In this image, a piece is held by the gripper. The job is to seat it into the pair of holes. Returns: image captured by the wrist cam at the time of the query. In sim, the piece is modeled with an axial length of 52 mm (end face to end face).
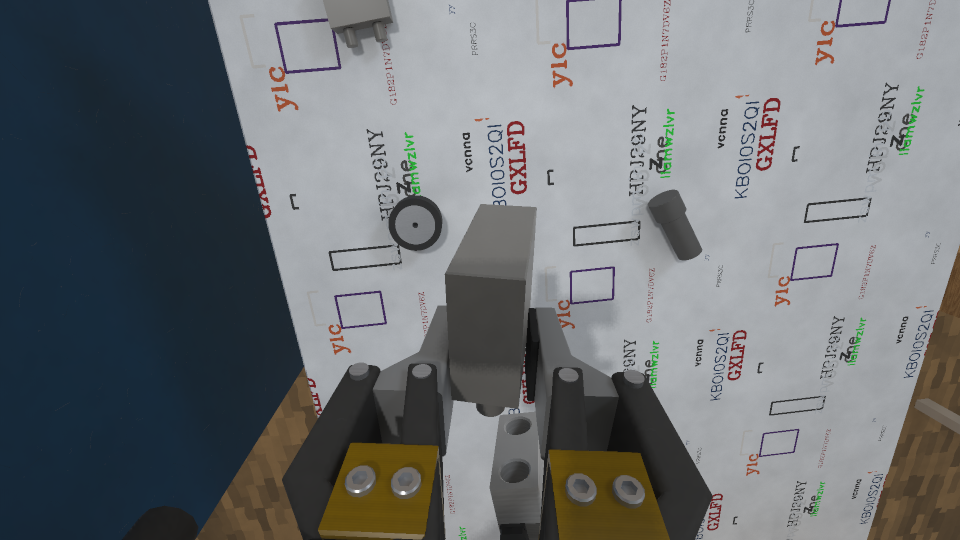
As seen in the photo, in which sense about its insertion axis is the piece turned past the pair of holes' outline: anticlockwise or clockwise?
clockwise
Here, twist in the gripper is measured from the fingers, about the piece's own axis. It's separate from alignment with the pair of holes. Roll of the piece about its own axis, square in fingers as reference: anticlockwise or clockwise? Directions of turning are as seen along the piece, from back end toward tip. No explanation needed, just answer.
Clockwise
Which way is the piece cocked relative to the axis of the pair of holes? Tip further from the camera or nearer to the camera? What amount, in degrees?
Further, 16°
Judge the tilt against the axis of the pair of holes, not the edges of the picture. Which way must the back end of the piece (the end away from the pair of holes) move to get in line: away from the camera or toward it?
Away from the camera
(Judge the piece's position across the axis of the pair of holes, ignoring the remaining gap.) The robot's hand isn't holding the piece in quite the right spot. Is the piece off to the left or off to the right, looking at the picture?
It's off to the left.
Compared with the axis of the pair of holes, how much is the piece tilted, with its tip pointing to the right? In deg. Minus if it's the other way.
-10
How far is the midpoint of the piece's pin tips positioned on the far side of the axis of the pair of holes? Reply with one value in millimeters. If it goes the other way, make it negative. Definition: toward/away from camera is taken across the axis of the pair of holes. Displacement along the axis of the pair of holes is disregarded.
-3.2
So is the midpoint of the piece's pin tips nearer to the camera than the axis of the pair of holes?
Yes
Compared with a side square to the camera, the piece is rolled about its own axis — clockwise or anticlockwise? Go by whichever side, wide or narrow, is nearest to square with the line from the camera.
Clockwise
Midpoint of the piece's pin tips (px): (495, 379)
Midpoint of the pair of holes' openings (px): (516, 446)
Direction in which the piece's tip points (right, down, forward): [0.00, 0.87, 0.48]
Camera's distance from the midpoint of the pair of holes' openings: 15.6 cm
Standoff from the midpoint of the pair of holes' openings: 28.9 mm
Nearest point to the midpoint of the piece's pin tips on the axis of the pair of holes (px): (501, 373)
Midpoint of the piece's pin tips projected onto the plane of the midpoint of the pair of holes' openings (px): (511, 453)
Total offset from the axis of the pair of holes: 3.8 mm
